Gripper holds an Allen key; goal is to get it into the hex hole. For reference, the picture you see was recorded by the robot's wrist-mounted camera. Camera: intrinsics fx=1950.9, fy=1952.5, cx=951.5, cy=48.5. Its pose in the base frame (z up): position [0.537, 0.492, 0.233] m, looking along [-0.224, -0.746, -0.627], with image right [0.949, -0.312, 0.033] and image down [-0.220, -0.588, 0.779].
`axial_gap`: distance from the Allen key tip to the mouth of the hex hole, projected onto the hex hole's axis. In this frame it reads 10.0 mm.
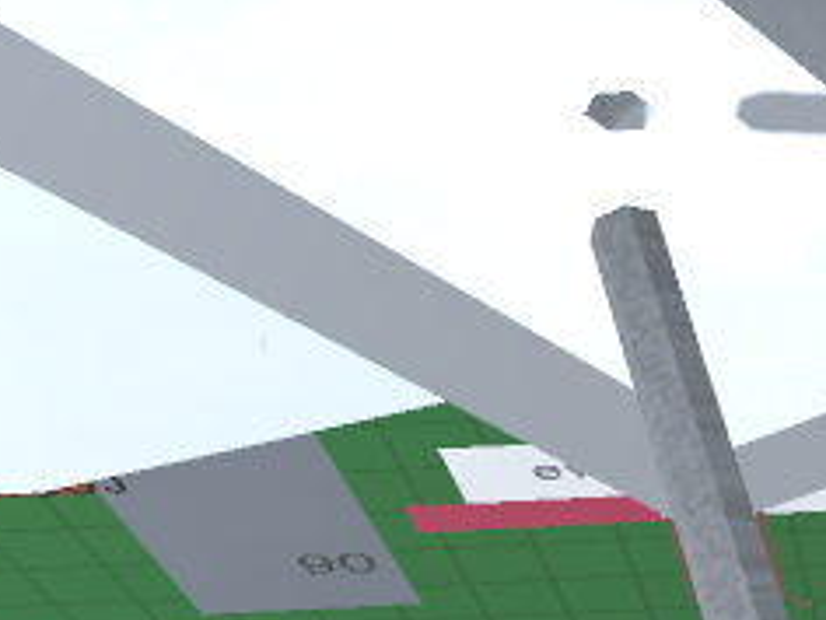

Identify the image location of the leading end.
[621, 222]
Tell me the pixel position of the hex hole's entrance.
[620, 111]
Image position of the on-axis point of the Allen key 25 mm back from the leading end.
[724, 550]
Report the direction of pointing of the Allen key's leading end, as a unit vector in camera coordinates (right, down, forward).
[-0.35, -0.77, 0.53]
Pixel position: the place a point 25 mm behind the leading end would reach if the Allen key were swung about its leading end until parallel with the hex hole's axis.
[591, 563]
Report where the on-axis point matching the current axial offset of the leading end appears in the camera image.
[609, 226]
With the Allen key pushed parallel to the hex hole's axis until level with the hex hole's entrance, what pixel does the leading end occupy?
[631, 107]
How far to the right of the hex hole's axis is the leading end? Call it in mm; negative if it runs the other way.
+0.8
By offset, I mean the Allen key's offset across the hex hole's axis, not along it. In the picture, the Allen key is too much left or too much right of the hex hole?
Too much right
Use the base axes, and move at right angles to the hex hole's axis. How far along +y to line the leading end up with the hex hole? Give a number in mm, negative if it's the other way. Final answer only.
-0.1
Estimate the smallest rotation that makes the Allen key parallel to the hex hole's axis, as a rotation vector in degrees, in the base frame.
[-10, -16, 0]
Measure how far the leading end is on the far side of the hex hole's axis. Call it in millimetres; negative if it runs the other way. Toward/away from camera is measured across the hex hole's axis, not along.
-0.6
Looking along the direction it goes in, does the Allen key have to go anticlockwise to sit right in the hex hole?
No
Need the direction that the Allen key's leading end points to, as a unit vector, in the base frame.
[-0.28, 0.16, -0.95]
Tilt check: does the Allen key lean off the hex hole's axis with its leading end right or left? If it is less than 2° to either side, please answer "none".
left
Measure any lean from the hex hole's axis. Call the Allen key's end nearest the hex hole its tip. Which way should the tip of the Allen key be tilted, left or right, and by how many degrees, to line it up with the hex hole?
Right, 18.9 degrees
